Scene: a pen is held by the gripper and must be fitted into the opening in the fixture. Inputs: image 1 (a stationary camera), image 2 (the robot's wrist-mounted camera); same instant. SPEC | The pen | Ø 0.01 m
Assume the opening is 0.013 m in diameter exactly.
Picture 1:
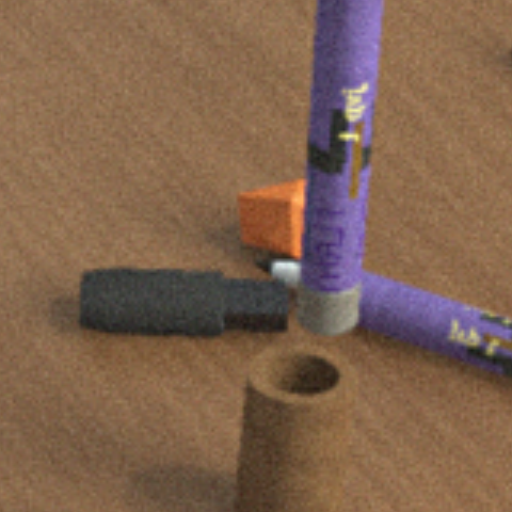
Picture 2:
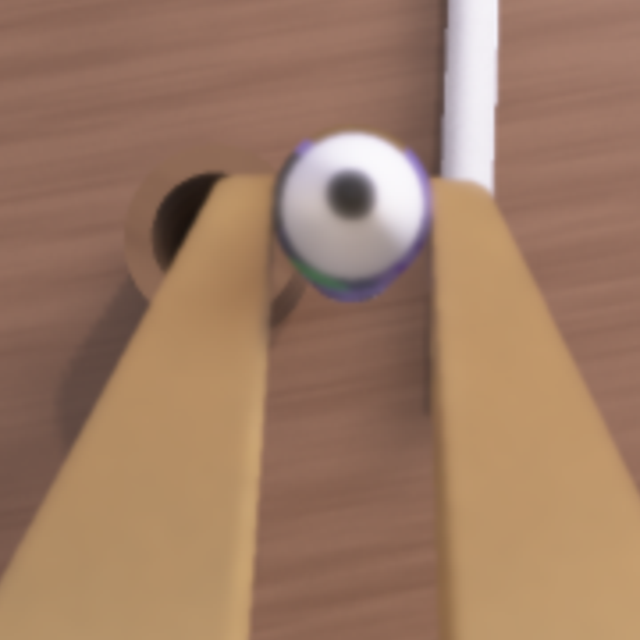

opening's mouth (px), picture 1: (302, 373)
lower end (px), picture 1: (326, 322)
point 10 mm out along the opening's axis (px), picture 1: (307, 323)
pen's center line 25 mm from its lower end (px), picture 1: (336, 190)
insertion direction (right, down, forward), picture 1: [-0.02, 0.76, 0.65]
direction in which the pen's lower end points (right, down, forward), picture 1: [0.02, 0.73, 0.68]
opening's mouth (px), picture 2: (212, 234)
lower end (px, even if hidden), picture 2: (351, 249)
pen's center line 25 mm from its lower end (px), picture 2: (351, 238)
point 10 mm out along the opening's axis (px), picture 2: (204, 225)
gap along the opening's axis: 20.1 mm
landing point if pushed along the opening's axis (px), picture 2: (355, 265)
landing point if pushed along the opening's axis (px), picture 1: (314, 424)
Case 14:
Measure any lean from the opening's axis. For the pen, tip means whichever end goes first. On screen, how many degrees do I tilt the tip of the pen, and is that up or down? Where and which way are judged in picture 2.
3°, down
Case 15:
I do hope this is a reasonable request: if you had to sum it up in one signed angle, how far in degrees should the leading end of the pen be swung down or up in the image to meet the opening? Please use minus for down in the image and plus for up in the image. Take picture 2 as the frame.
-3°
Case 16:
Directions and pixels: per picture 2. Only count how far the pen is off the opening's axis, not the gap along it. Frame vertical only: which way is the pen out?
Toward the bottom
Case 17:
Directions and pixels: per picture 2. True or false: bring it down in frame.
False
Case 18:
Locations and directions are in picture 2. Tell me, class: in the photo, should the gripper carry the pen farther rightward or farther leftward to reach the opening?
It should carry it farther leftward.
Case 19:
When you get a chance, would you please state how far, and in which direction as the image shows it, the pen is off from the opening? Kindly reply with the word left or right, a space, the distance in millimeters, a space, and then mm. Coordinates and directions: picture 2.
right 15.2 mm
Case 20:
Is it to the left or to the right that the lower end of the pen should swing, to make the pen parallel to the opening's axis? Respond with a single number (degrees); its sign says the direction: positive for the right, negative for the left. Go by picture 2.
1
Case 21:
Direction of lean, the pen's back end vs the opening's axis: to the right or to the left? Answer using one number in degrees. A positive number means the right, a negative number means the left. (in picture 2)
1
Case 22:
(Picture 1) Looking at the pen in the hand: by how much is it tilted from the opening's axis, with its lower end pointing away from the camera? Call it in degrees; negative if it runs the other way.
2
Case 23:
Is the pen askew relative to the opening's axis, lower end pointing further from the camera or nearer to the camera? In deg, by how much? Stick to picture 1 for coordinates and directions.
further, 2°
